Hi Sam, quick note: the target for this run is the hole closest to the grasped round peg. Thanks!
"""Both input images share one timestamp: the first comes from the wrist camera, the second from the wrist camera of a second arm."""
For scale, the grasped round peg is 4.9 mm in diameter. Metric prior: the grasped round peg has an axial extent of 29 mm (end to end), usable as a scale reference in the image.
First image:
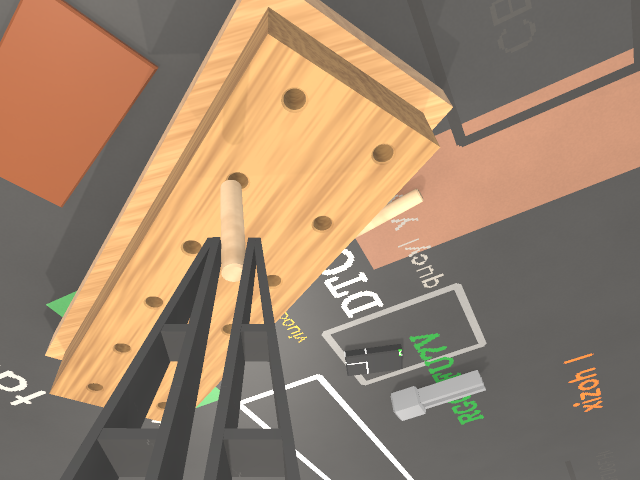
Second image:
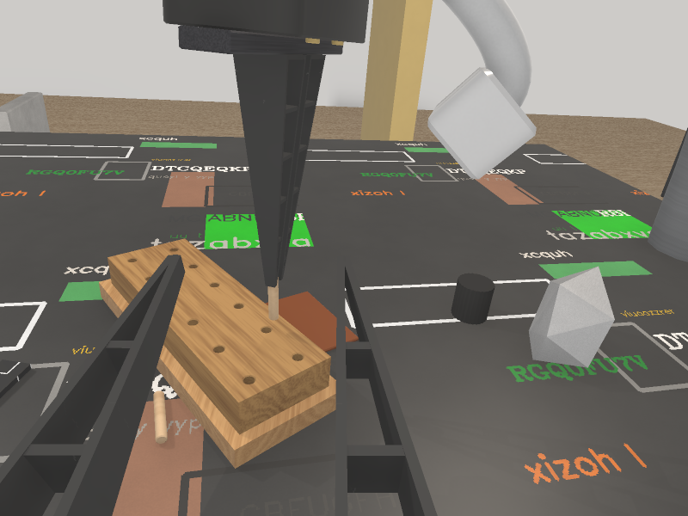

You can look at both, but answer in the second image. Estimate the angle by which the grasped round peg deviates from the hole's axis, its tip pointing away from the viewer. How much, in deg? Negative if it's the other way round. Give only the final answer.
4

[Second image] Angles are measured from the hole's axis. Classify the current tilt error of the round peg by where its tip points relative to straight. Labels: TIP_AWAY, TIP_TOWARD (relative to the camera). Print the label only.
TIP_AWAY

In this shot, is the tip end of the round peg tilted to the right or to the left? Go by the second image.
It's tilted to the right.

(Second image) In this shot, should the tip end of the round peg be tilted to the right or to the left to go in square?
It should be tilted to the left.

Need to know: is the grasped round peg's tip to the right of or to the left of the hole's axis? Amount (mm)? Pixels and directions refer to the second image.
3.6 mm right

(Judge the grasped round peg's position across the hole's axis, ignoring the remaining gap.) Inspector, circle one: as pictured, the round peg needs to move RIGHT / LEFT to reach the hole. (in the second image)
Left
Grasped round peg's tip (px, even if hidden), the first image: (231, 187)
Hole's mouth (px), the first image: (237, 182)
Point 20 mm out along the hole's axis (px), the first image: (233, 233)
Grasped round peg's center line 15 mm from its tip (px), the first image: (232, 227)
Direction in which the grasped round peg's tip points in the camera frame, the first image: [-0.16, -0.65, 0.74]
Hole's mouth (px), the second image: (266, 329)
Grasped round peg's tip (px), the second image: (273, 317)
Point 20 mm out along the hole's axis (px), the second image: (266, 295)
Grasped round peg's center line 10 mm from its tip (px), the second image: (273, 301)
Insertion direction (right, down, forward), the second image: [-0.08, 0.88, 0.46]
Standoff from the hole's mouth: 7.2 mm
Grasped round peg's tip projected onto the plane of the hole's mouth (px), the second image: (273, 329)
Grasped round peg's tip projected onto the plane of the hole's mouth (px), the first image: (232, 170)

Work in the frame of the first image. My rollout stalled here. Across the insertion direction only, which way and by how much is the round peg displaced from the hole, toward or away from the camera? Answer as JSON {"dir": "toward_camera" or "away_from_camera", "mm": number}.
{"dir": "toward_camera", "mm": 3.3}

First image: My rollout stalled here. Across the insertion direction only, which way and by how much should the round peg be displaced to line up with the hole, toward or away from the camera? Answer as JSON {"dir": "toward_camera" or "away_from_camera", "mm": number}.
{"dir": "away_from_camera", "mm": 3.3}

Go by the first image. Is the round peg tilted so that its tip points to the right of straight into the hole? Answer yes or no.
no

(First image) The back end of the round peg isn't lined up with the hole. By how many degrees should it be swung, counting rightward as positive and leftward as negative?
-5°
